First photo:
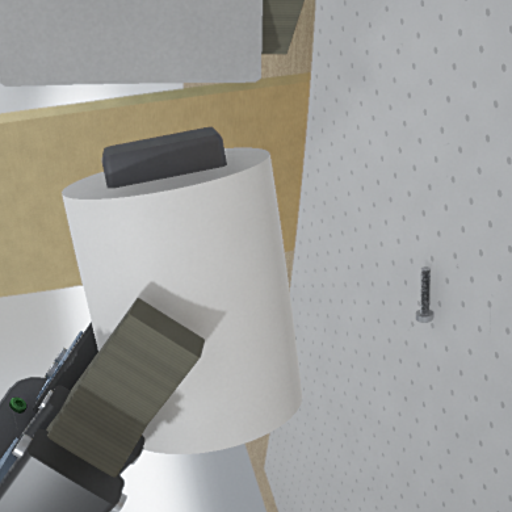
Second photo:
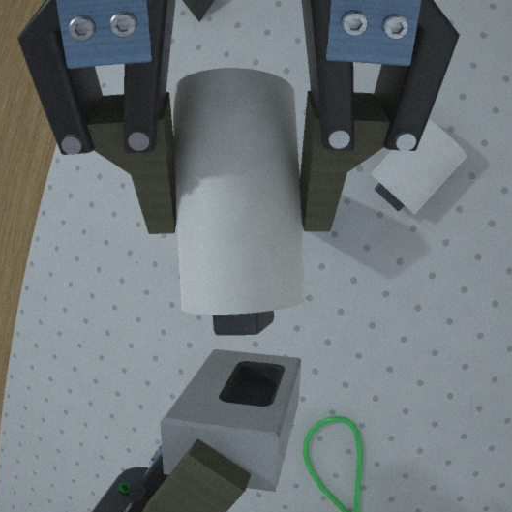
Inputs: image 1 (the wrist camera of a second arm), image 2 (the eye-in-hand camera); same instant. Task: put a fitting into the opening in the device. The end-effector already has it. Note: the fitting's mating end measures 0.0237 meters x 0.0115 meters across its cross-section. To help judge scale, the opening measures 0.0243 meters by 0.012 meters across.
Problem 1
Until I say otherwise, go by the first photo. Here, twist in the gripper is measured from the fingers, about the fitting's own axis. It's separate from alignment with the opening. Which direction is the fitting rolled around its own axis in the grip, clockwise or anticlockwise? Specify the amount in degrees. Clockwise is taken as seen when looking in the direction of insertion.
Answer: 15 deg clockwise
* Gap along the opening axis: 14.0 mm
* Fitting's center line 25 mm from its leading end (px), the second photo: [241, 232]
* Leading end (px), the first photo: [159, 140]
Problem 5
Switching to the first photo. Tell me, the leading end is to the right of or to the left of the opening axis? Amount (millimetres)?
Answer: 3.3 mm right
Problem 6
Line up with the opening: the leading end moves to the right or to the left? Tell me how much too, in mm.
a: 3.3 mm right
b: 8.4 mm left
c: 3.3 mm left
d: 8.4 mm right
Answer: c
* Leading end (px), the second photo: [246, 327]
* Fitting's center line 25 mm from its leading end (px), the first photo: [181, 258]
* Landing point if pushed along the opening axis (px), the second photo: [244, 375]
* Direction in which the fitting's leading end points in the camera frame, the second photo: [0.05, 1.00, 0.08]
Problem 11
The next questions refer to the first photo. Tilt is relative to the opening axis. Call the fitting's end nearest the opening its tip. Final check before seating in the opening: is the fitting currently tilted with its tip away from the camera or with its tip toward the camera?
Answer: It is tilted with its tip 6° away from the camera.
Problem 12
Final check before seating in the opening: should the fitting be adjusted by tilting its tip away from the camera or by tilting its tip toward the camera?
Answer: It should be adjusted by tilting its tip 6° toward the camera.
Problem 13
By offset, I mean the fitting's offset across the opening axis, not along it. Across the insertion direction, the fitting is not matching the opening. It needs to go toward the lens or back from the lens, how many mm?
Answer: Back from the lens, 3.0 mm.
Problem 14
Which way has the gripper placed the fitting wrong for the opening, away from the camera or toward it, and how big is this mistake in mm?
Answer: Toward the camera, 3.0 mm.
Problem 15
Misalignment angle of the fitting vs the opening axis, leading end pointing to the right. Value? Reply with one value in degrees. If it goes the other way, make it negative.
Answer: -10
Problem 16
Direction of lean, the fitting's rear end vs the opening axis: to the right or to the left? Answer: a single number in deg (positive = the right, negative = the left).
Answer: 10
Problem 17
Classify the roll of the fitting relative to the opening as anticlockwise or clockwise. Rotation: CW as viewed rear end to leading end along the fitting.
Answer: Clockwise
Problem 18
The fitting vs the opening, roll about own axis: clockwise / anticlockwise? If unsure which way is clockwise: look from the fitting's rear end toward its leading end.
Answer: Clockwise
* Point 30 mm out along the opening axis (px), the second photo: [257, 272]
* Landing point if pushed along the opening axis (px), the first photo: [159, 70]
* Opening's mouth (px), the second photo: [253, 381]
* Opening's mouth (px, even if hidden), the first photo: [142, 68]
